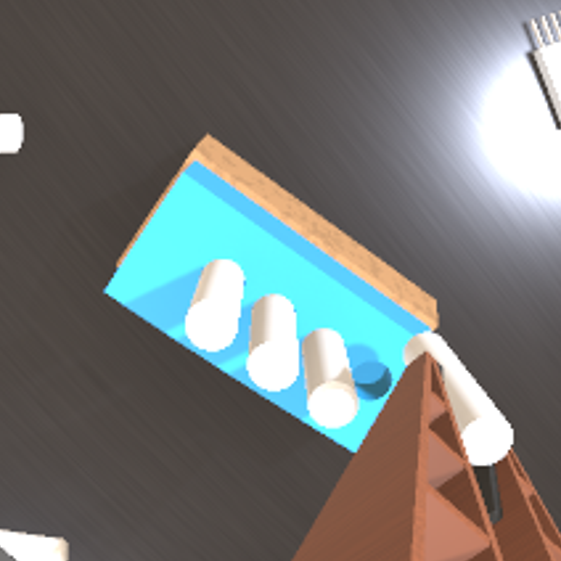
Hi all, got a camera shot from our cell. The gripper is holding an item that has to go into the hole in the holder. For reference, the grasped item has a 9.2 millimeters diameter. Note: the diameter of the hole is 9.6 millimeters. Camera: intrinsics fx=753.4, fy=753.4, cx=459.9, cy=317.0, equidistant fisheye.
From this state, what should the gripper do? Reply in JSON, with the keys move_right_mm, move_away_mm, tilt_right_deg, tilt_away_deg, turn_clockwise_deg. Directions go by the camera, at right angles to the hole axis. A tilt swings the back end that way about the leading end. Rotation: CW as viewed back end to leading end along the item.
{"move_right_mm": -12.8, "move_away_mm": 6.3, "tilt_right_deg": -3, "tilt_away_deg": -3, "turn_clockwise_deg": 0}

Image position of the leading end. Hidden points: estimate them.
(423, 351)

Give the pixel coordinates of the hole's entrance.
(371, 380)

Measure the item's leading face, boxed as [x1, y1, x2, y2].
[406, 335, 440, 367]

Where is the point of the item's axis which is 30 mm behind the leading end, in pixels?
(469, 417)

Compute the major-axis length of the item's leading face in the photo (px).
35 px

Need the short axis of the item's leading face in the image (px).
31 px

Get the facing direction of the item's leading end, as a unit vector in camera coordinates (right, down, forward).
[-0.30, -0.34, 0.89]

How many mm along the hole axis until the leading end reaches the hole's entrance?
11 mm

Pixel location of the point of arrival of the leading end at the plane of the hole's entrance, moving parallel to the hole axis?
(414, 334)
